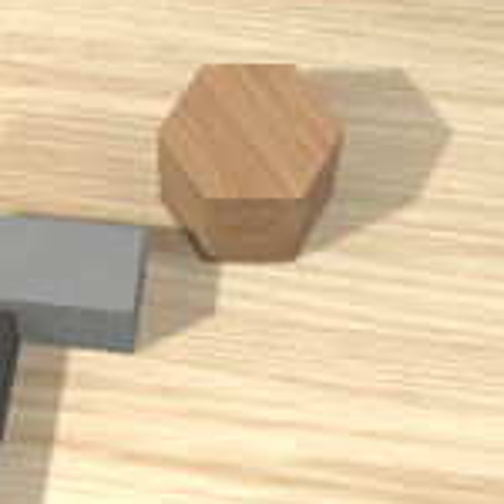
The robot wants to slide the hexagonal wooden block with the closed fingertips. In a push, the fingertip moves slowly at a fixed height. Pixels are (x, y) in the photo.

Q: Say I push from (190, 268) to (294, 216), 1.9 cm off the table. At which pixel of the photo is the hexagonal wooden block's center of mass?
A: (248, 164)

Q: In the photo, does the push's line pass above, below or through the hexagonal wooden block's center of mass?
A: Below it

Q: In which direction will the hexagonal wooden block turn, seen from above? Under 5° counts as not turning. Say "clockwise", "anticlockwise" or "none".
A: anticlockwise
